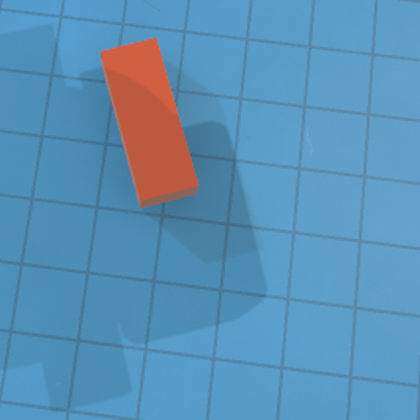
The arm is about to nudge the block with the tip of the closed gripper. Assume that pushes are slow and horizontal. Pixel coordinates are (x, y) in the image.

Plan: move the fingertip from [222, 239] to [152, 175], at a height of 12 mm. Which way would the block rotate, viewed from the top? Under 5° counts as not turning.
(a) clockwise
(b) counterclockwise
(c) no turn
a
